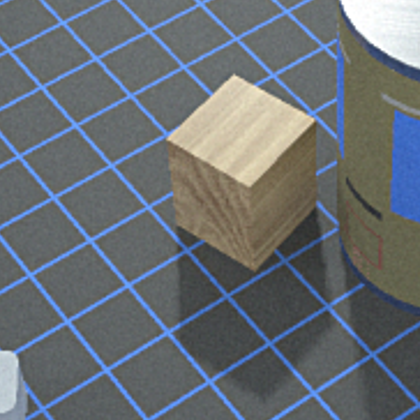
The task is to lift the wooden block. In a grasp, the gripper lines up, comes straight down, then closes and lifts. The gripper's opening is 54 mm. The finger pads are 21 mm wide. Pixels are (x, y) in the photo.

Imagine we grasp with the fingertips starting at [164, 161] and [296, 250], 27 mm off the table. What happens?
It's held firmly, and lifts cleanly.
